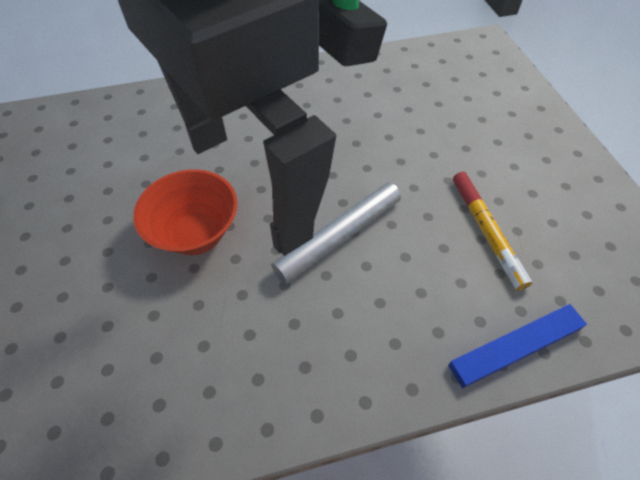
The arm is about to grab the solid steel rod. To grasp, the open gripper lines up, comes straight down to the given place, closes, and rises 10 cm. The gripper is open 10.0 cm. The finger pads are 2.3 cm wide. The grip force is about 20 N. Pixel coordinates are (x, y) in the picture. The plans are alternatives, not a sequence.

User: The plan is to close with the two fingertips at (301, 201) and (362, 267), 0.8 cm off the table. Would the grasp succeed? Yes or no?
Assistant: Yes

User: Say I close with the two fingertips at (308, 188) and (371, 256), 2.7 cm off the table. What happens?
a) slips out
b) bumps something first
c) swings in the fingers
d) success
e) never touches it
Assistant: e

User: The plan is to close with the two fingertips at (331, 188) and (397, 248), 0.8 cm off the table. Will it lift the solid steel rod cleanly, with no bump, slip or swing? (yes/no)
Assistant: yes

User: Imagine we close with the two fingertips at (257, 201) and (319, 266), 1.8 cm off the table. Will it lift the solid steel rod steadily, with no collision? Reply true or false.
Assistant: false

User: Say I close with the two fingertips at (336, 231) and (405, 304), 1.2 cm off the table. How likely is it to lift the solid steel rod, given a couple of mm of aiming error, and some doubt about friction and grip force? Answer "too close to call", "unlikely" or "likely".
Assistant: unlikely

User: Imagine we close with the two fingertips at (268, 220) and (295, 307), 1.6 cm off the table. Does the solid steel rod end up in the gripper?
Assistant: No.

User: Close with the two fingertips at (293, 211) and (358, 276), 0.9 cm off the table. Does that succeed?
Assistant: Yes.

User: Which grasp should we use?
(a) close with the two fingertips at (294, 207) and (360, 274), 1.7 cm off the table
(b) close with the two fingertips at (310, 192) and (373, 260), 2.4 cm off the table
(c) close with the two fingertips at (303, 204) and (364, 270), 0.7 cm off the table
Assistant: (c)

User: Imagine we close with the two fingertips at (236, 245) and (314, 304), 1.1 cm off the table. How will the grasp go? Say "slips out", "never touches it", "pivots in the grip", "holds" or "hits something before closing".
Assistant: hits something before closing

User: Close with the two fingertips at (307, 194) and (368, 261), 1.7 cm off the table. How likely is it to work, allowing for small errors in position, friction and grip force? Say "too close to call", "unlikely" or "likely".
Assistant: too close to call
